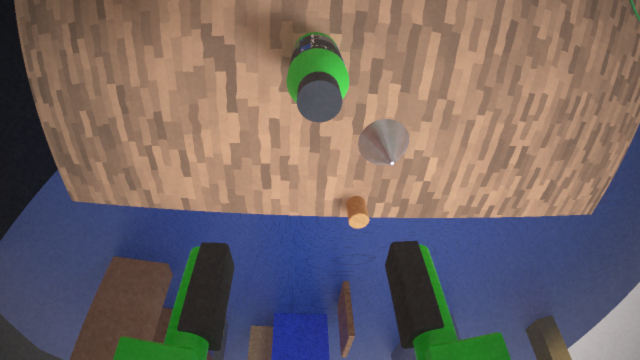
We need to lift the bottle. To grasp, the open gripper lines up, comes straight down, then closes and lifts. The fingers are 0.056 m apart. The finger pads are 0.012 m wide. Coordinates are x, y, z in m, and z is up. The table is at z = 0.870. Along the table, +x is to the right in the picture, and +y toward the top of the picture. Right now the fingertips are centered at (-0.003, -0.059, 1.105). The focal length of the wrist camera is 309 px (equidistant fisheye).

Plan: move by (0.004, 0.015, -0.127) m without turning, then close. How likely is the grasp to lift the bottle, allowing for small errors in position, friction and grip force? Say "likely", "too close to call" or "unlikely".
likely

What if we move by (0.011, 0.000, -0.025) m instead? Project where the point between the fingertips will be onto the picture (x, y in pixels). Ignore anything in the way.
(335, 208)

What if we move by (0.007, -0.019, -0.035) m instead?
(323, 224)
